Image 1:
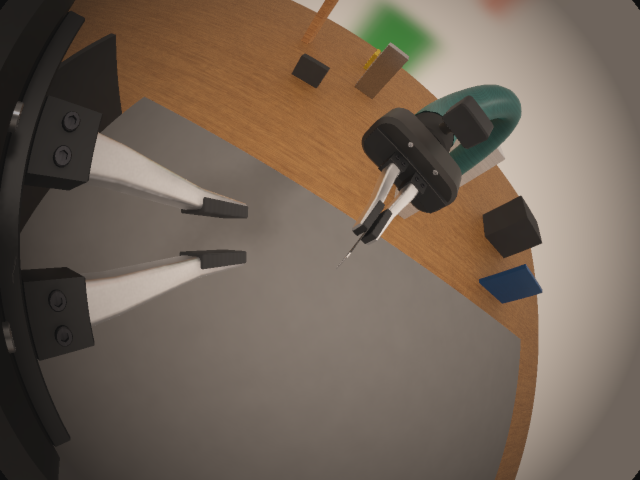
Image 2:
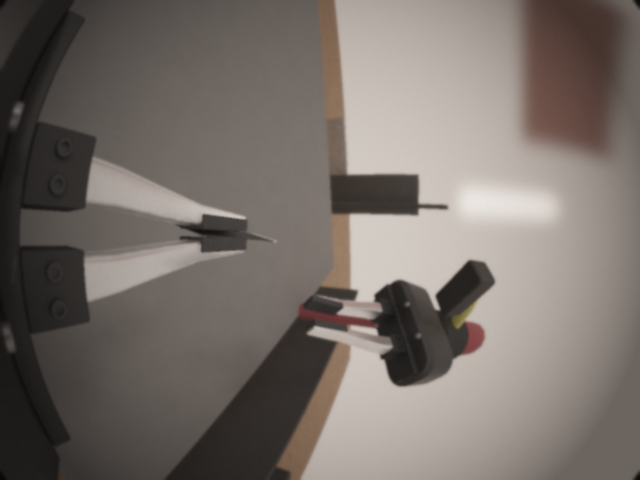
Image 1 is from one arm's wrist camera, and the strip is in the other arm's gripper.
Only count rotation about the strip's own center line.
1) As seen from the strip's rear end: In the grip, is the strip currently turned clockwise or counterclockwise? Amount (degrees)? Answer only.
clockwise, 13°

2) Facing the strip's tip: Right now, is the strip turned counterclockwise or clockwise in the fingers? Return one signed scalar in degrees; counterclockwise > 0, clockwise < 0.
13

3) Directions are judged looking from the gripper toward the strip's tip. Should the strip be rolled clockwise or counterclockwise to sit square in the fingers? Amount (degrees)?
counterclockwise, 13°

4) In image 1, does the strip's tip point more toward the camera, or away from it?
toward
